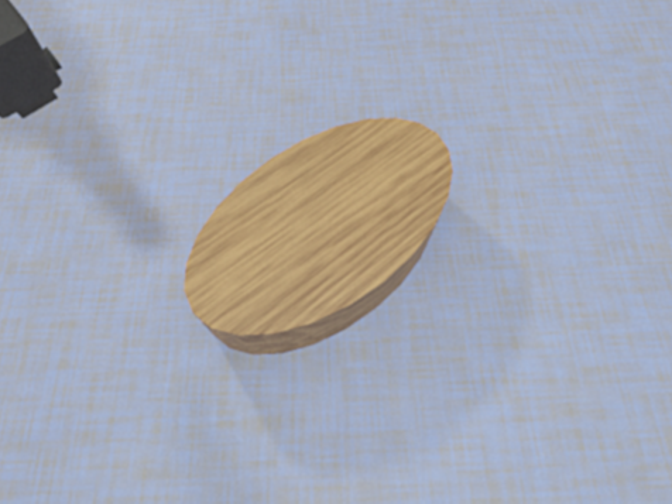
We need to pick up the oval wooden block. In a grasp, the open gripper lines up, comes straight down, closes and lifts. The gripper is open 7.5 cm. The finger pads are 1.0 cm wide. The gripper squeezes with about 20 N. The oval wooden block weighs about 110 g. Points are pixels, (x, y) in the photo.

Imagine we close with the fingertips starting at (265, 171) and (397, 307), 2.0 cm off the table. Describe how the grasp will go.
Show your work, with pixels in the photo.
Way in: clear.
The fingers overlap it by 1.2 cm from their tips.
Width at the pads: 6.3 cm
Once gripped, the pads press on it head-on.
Weight: about 110 g
Center of mass: (325, 234), 0.2 cm horizontally from the middle of where it's gripped
The pads can hold that.
Answer: It's held firmly, and lifts cleanly.
